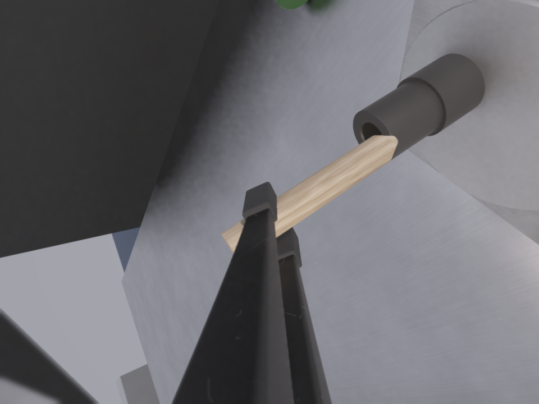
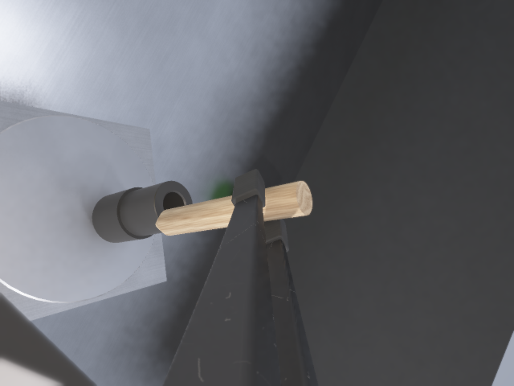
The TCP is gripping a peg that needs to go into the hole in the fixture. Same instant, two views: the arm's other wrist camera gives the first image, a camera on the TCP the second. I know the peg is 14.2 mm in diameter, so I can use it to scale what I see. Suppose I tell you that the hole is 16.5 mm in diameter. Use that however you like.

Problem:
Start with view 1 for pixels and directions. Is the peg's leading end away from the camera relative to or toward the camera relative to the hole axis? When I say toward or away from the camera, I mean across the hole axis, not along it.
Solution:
Toward

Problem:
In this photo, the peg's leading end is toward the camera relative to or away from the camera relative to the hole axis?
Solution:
Toward
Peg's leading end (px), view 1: x=394, y=140
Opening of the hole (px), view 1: x=372, y=137
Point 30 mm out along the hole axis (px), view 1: x=326, y=167
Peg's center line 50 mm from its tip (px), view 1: x=309, y=195
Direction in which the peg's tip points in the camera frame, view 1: [0.82, -0.53, 0.21]
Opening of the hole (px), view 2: x=175, y=205
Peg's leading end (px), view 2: x=158, y=224
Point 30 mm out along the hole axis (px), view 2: x=212, y=197
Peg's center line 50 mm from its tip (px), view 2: x=227, y=211
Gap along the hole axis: 1 mm
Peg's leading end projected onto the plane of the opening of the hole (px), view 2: x=157, y=224
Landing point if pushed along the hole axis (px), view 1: x=396, y=138

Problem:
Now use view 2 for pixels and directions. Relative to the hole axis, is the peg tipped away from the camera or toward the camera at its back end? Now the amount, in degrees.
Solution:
0.0°

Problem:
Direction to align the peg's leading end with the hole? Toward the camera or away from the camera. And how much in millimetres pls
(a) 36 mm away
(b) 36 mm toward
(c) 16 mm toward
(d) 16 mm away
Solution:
d
